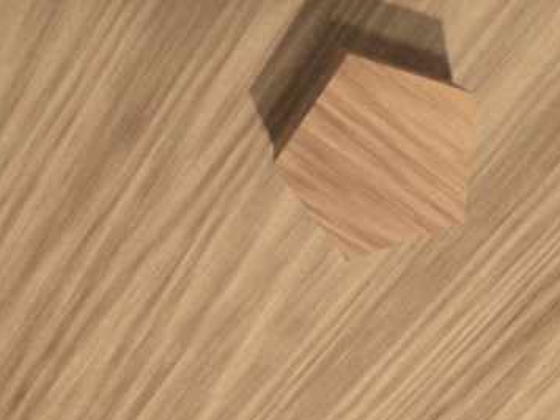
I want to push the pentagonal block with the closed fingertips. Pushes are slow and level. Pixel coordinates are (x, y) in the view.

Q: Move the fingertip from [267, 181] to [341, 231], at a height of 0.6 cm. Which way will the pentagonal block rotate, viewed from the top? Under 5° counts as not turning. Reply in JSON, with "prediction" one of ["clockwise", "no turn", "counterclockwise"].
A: {"prediction": "counterclockwise"}
